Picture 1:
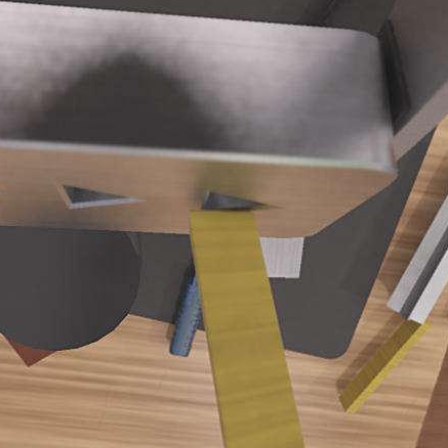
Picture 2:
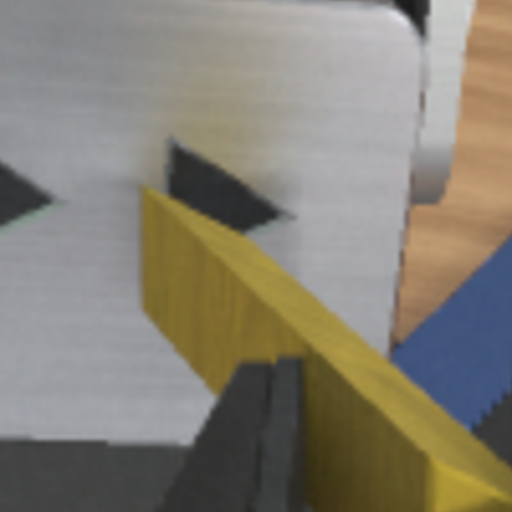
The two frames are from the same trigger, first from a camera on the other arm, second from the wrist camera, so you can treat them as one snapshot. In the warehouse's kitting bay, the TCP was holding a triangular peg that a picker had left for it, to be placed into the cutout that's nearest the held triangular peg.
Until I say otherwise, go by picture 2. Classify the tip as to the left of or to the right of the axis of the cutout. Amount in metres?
0.004 m left
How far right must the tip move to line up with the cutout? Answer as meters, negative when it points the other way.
0.004
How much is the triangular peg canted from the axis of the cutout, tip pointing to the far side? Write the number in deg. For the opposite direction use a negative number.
0
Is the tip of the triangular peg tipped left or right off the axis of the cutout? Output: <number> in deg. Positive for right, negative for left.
-11
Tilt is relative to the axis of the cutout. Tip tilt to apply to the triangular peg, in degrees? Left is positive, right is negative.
-11°
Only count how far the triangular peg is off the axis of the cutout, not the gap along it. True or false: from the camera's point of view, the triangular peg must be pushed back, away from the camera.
False
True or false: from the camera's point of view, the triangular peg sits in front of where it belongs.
False
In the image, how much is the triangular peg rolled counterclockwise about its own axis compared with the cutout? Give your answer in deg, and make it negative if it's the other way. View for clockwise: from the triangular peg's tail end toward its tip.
4
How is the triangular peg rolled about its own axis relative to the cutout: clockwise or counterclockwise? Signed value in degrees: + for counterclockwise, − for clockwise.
4
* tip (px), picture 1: (210, 216)
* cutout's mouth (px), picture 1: (230, 205)
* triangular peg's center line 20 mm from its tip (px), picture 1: (232, 341)
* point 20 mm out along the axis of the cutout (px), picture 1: (229, 333)
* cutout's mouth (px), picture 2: (206, 212)
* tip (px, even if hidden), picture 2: (176, 242)
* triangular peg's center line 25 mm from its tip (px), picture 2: (251, 317)
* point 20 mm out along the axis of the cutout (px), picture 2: (226, 281)
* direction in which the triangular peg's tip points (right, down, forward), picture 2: [-0.37, -0.23, 0.90]
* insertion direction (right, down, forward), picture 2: [-0.19, -0.29, 0.94]
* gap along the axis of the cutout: 0.001 m
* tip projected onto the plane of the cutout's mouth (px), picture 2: (174, 237)
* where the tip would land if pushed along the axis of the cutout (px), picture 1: (210, 208)
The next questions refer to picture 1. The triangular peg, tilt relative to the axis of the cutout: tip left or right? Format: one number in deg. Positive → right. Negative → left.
-11
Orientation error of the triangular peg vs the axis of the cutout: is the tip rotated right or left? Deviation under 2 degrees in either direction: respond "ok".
left
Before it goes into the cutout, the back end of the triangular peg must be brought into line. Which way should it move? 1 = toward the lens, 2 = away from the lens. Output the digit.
2
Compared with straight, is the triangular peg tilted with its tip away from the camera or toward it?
It's tilted with its tip away from the camera.
